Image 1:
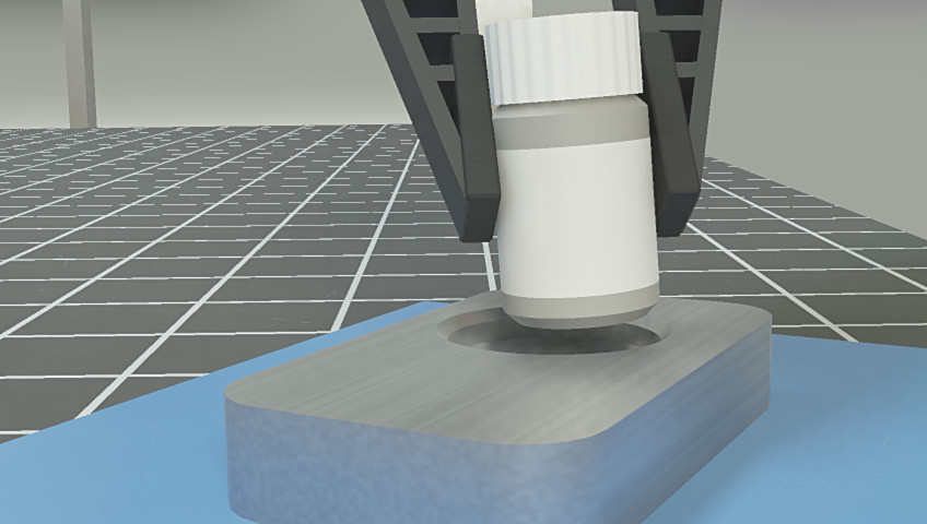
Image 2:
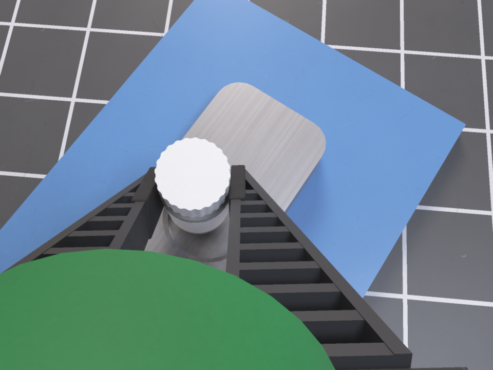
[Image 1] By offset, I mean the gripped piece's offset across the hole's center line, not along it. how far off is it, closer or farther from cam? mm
closer, 3 mm

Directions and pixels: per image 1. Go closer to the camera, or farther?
Farther.

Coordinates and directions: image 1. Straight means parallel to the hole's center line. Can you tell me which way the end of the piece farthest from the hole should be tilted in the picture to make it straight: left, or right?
Right

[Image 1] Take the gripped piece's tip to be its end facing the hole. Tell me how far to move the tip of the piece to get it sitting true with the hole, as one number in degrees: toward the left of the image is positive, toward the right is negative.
4°

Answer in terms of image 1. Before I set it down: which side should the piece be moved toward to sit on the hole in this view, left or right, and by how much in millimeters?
Left, 4 millimeters

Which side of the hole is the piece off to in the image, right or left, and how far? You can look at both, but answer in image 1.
Right, 4 mm

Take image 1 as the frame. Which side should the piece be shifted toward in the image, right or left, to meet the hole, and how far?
Left, 4 mm
